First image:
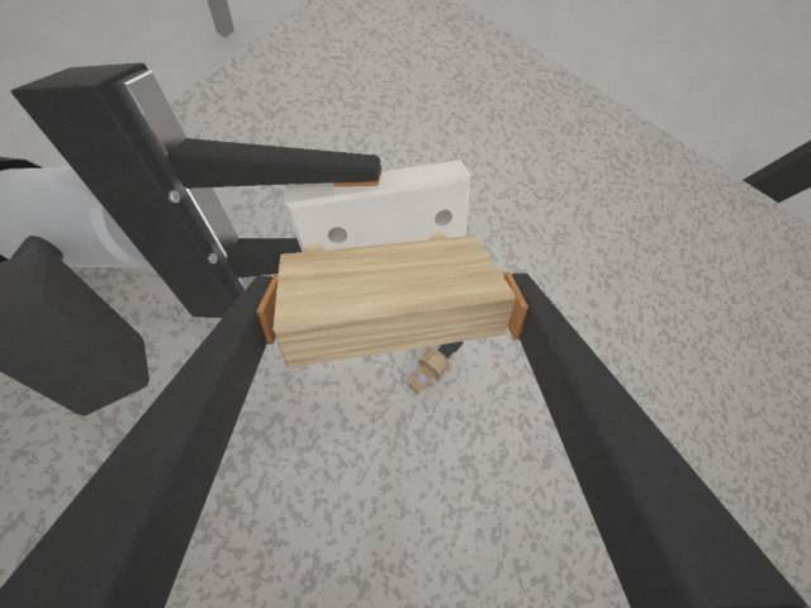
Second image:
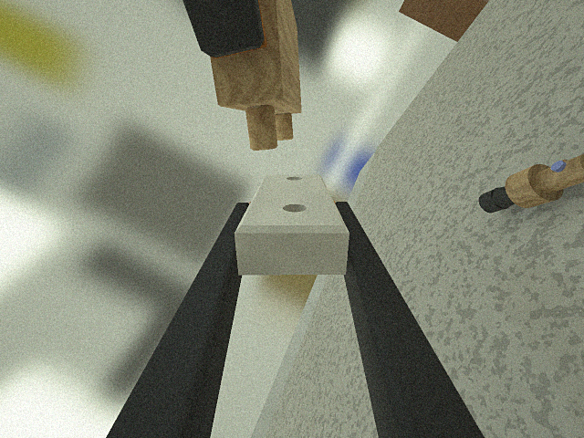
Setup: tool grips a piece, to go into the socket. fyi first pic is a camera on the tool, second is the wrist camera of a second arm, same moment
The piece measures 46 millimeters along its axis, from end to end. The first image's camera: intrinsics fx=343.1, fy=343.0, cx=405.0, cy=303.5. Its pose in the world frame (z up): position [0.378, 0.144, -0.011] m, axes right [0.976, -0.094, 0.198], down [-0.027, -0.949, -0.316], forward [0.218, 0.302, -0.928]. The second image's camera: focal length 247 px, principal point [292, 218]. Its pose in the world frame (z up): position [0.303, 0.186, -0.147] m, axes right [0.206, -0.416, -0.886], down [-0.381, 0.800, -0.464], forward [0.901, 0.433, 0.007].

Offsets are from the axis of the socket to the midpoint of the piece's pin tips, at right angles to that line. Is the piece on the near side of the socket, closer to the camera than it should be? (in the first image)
Yes
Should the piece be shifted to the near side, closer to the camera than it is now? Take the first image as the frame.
No
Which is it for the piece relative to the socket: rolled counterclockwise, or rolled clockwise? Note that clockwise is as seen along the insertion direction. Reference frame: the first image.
Clockwise
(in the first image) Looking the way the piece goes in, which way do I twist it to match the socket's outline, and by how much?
Counterclockwise, 5°
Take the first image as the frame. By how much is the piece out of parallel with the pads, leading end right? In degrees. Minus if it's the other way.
-10
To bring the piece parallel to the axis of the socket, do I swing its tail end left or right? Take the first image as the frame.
Left
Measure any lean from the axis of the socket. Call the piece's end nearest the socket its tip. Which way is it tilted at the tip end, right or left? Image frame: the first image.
left
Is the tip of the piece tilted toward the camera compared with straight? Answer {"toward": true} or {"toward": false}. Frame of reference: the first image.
{"toward": false}
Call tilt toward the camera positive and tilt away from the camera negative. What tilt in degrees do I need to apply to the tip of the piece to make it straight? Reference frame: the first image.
+4°
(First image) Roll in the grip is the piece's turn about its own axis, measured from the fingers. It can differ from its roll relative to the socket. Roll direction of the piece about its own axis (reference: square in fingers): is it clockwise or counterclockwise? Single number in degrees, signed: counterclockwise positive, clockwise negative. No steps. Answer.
0
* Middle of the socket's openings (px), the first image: [391, 226]
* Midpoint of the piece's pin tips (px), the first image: [378, 245]
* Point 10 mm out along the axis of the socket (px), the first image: [395, 240]
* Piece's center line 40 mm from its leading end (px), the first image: [397, 317]
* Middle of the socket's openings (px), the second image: [294, 190]
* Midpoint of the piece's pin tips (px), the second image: [277, 143]
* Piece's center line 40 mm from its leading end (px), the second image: [265, 14]
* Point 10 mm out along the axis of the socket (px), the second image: [294, 167]
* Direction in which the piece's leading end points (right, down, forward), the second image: [0.07, 0.93, 0.35]
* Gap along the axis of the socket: 2.05 cm
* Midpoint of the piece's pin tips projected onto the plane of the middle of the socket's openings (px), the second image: [278, 195]
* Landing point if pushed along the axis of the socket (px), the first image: [371, 216]
